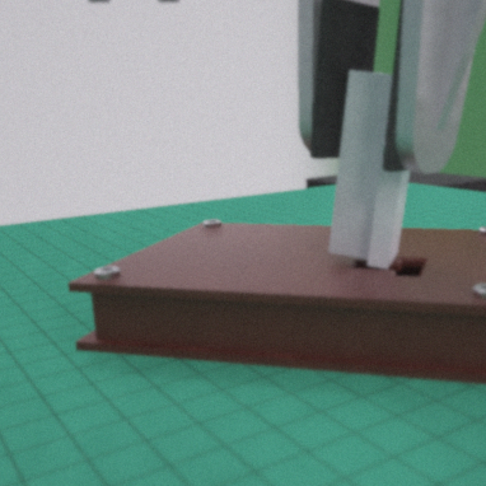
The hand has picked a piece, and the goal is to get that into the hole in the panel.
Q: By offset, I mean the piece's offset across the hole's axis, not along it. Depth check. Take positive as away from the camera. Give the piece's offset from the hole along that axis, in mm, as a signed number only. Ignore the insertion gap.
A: +4
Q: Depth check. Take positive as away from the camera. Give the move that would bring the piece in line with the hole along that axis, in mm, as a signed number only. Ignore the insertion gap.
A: -4
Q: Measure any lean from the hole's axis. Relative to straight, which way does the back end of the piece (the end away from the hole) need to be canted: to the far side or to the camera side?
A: Far side
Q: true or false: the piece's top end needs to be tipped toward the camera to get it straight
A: false
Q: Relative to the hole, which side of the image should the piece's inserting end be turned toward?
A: Right
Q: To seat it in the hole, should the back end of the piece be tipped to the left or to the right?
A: left
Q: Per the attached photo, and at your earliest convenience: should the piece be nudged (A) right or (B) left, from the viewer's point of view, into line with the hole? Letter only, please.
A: A
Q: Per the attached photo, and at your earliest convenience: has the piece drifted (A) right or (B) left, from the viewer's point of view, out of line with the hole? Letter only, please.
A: B
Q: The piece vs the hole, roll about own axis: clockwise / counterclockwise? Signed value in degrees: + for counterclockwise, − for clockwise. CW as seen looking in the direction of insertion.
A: -0.7
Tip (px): (361, 254)
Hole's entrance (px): (387, 265)
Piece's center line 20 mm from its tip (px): (374, 161)
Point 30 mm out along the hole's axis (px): (387, 116)
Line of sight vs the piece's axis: 73.6 degrees
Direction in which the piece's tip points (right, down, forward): [-0.10, 0.94, 0.31]
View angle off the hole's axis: 75.5 degrees
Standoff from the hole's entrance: 1 mm
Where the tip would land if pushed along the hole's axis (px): (361, 260)
